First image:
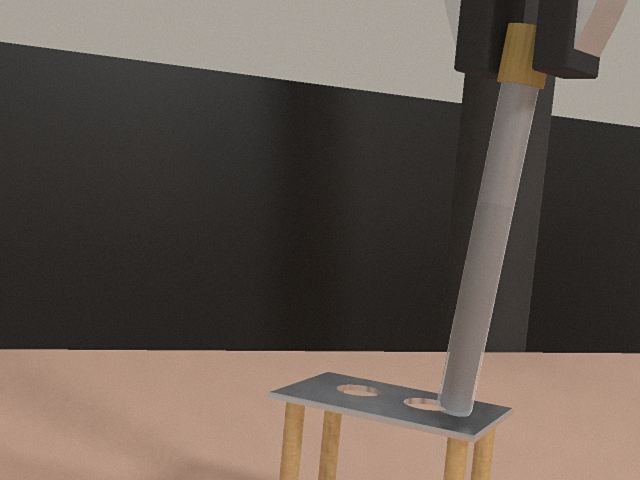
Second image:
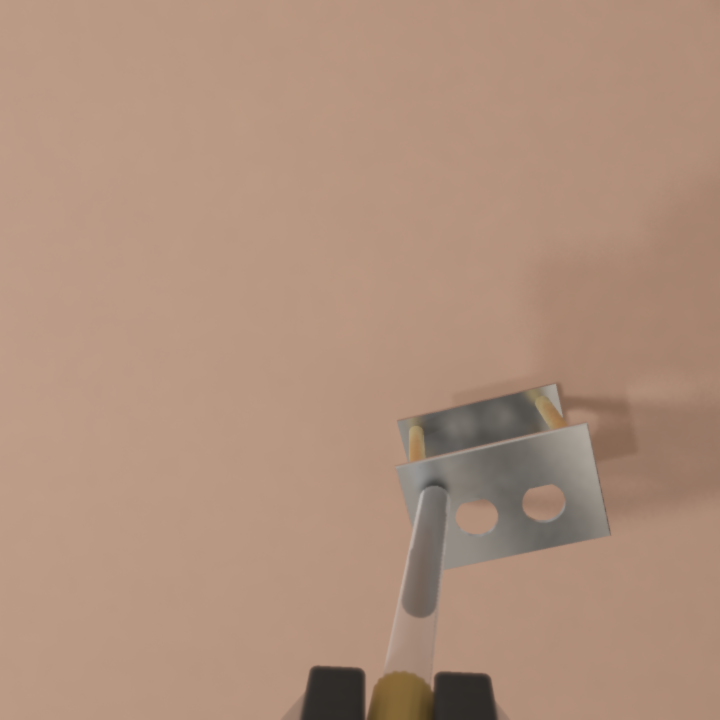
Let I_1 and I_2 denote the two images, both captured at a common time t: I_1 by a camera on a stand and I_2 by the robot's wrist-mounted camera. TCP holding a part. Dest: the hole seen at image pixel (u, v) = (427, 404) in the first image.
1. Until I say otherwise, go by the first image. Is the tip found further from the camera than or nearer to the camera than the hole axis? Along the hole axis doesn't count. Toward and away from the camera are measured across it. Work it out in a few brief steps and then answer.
The first image: tip at [453, 410], hole at [427, 404]
The second image: tip at [435, 498], hole at [476, 517]
Let g be the gap along the axis, d the offset away from the first image's camera, and s the offset to the right in the first image
s ≈ 6.7 mm
In the first image it looks -0.8 mm out along the axis: 0.97 g + 0.23 d = -0.8
In the second image it looks -7.2 mm out along the axis: 0.45 g + 0.84 d + 0.29 s = -7.2
Solving: g = 2.0 mm, d = -12.0 mm
So: Nearer

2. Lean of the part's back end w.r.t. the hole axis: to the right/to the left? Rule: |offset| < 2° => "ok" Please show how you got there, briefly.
Tip at [453, 410]
50 mm back along its center line: [494, 209]
If it were straight, that would be at [474, 205]
The difference has a component of 20.0 px to the right
At about 4.29 px/mm, that's 20.0 / 4.29 = 4.7 mm
Its back end leans asin(4.7 / 50) = 5° that way, so its tip points to the left
So: Right

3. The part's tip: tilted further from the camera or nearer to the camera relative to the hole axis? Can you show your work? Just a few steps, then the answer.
If it were straight, the part would be seen about 76° from end-on
It's seen about 73° from end-on
Its back end leans 76 - 73 = 3° nearer to the camera, so its tip points further from the camera
So: Further

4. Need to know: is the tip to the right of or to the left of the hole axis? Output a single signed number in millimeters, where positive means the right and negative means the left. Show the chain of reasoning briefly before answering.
Tip at [453, 410], hole at [427, 404]
Gap along the axis ≈ 2.0 mm
Pushed straight in, it lands at [452, 419]
Its miss has a component of 27.0 px to the right
Scale that way ≈ 4.05 px/mm
Offset = 27.0 / 4.05 = 6.7 mm
So: 6.7
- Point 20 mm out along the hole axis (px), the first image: [434, 327]
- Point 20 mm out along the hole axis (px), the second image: [484, 552]
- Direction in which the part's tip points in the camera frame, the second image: [0.17, -0.23, 0.96]
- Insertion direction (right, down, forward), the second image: [0.07, -0.23, 0.97]
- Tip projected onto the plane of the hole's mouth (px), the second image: [434, 495]
